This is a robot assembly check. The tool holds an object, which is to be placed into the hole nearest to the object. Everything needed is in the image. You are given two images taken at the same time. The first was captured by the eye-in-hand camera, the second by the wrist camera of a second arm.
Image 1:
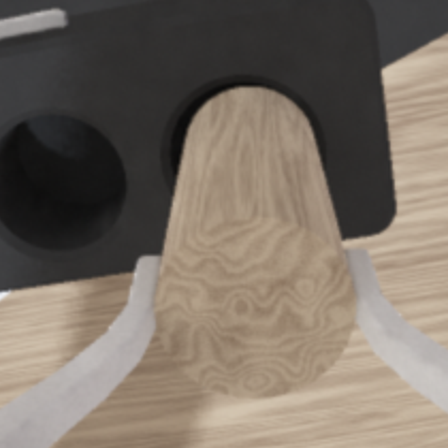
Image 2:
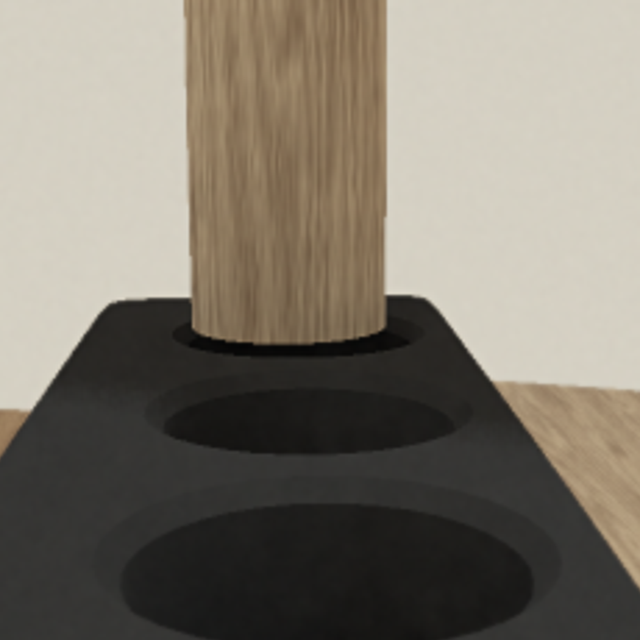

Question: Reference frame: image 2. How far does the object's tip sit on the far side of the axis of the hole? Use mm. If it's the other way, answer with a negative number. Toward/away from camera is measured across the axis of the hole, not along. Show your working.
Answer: Image 2: tip at (288, 323), hole at (298, 330)
Image 1: tip at (250, 150), hole at (243, 156)
Let g be the gap along the axis, d the offset away from image 2's camera, and s the offset to the right in image 2
s ≈ -1.4 mm
In image 2 it looks 1.0 mm out along the axis: 0.98 g + 0.2 d = 1.0
In image 1 it looks 1.5 mm across the axis (right is positive): 0.99 d + 0.13 s = 1.5
Solving: g = 0.7 mm, d = 1.7 mm
=> 1.7
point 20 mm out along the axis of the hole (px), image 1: (243, 185)
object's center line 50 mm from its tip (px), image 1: (252, 233)
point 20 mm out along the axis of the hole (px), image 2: (297, 193)
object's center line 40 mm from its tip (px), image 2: (285, 49)
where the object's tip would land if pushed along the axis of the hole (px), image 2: (288, 328)
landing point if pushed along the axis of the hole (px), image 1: (250, 149)
